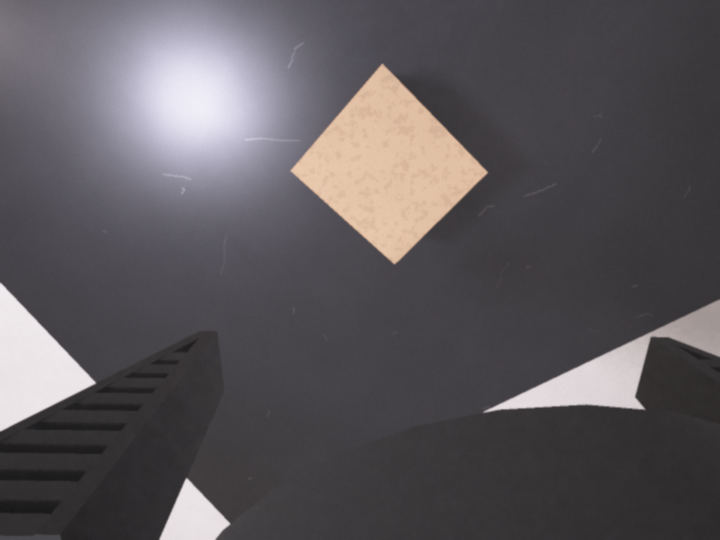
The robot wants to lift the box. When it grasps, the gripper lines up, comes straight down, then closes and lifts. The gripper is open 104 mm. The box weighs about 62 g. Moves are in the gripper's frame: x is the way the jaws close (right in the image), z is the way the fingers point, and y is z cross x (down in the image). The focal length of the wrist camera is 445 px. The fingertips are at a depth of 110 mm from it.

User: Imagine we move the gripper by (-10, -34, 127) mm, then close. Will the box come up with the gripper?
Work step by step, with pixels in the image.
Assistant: Open fingertips: (272, 162) and (485, 165)
Their height above the table: 43 mm
Way in: clear.
The fingers overlap it by 24 mm from their tips.
Width at the pads: 85 mm
Once gripped, the pads press on it head-on.
Weight: about 62 g
Center of mass: (385, 162), 2 mm horizontally from the middle of where it's gripped
The pads can hold that.
Answer: Yes
